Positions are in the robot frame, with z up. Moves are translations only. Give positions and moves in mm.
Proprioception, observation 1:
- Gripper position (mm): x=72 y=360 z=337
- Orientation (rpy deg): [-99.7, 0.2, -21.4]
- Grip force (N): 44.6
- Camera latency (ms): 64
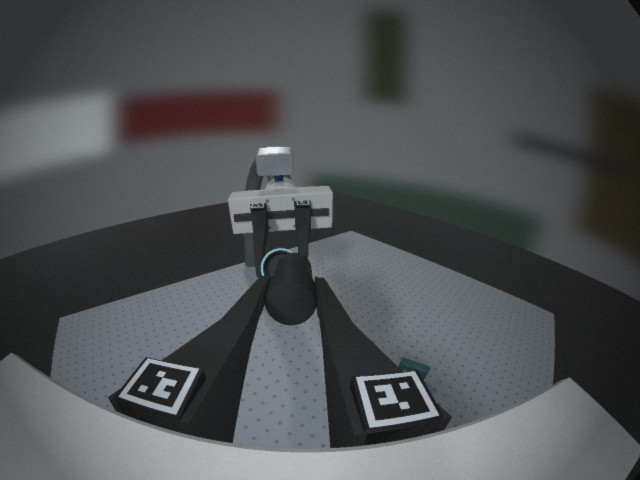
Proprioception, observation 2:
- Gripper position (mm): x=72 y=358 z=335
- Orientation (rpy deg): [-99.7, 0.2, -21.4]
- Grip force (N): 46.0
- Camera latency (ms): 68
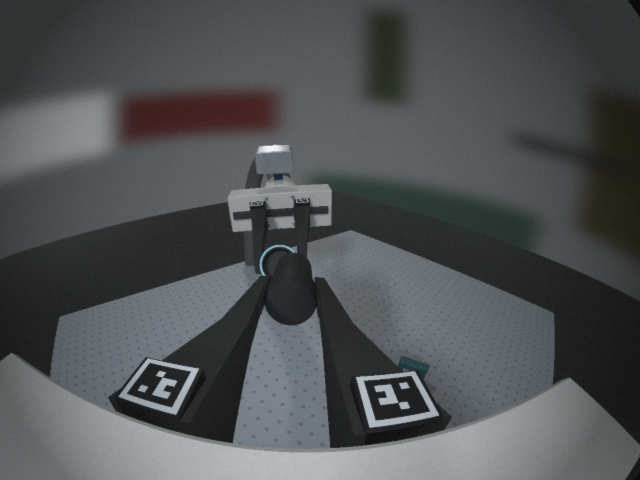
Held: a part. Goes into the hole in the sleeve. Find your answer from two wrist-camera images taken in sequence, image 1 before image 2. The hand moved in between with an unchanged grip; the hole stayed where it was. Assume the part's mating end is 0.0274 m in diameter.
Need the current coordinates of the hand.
x=72 y=358 z=335
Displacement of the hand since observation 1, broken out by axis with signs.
x=0 y=-2 z=-2
